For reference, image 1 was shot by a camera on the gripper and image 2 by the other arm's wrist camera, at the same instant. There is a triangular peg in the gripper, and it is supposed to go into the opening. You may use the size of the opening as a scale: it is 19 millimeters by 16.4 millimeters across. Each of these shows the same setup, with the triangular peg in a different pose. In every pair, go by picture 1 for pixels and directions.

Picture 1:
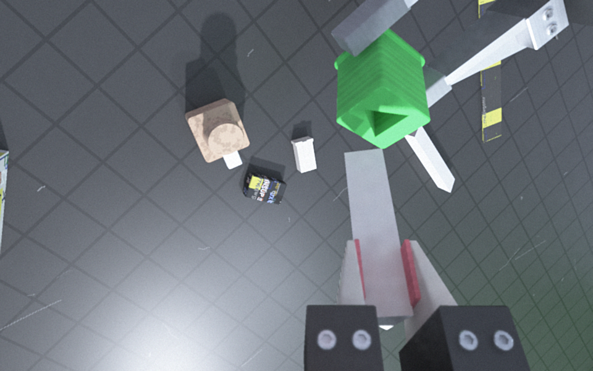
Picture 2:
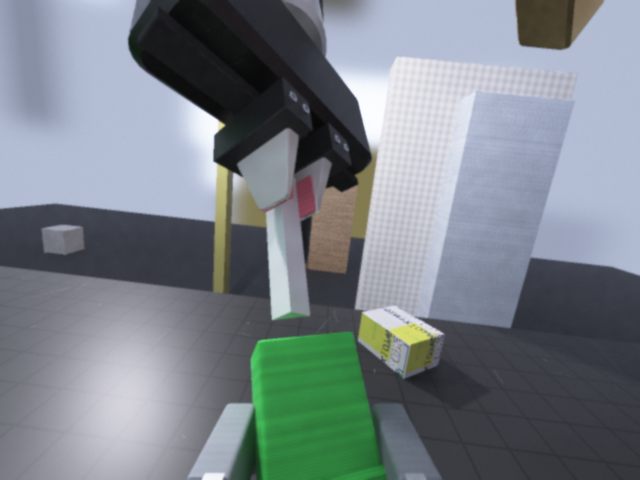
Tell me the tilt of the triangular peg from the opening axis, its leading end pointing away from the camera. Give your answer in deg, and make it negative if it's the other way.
5

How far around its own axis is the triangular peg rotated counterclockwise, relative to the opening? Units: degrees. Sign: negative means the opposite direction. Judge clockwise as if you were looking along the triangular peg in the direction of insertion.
17

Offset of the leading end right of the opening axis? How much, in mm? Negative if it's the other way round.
-9

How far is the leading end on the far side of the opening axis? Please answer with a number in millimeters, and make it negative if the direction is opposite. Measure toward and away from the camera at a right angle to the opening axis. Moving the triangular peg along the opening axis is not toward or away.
6

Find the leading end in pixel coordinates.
(363, 157)

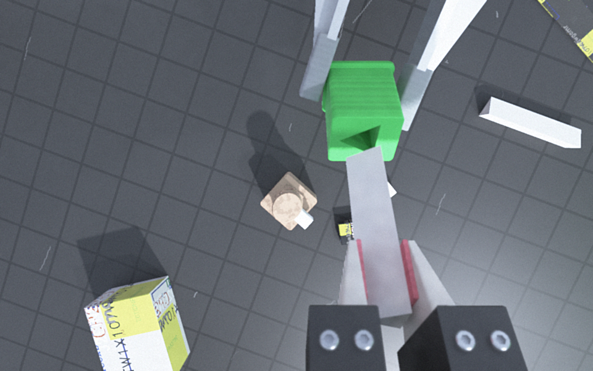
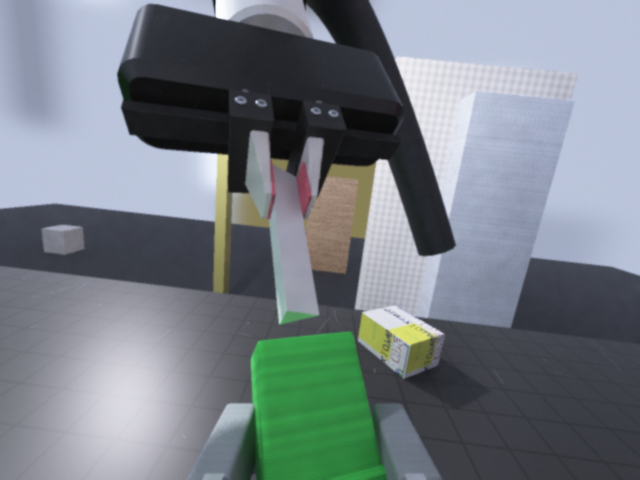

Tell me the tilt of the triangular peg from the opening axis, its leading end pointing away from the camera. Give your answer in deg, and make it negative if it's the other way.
0

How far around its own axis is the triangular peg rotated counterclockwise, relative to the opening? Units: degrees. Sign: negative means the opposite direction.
0

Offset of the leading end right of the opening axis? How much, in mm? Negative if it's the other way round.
0

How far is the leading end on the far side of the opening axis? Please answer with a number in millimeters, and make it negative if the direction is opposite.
0

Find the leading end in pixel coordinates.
(366, 157)

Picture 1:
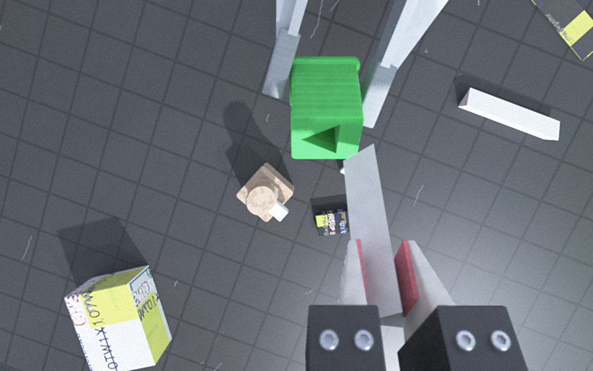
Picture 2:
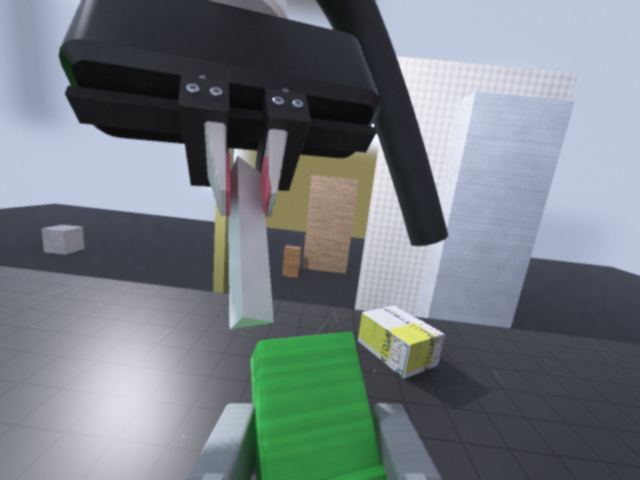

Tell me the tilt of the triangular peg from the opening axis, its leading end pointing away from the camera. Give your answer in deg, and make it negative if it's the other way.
3

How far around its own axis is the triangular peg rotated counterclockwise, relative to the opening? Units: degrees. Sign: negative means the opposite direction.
13

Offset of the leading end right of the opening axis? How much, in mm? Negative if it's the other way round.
16

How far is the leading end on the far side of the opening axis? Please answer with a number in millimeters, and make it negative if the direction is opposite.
3

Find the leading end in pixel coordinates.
(364, 157)
